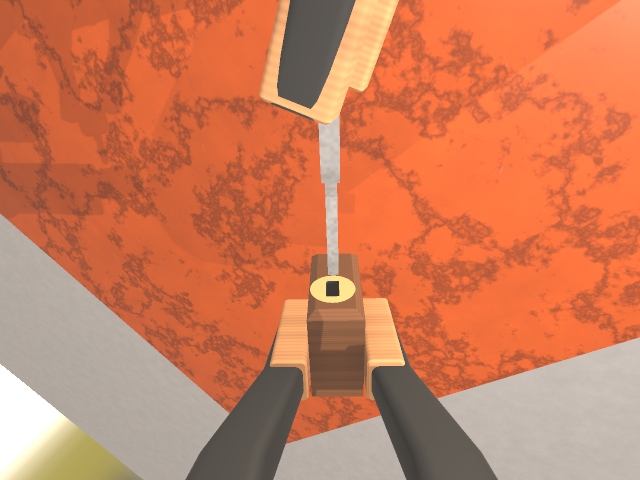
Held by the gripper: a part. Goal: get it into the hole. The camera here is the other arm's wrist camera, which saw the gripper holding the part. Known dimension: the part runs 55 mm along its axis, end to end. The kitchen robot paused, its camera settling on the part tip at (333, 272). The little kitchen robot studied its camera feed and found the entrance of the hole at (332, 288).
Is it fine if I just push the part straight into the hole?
Yes. It's lined up and straight, so push it straight in.
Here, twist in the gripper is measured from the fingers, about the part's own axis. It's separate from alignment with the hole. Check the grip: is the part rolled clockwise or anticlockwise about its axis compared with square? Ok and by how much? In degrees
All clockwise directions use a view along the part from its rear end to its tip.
anticlockwise, 13 degrees
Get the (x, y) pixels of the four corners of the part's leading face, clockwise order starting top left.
(328, 271), (338, 270), (338, 274), (328, 274)
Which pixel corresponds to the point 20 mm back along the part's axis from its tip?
(331, 202)
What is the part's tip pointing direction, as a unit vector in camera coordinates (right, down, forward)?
[0.04, 0.88, 0.48]
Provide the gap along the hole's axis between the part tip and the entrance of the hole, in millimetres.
5 mm
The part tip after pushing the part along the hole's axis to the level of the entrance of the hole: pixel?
(333, 288)
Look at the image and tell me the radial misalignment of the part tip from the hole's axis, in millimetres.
0 mm
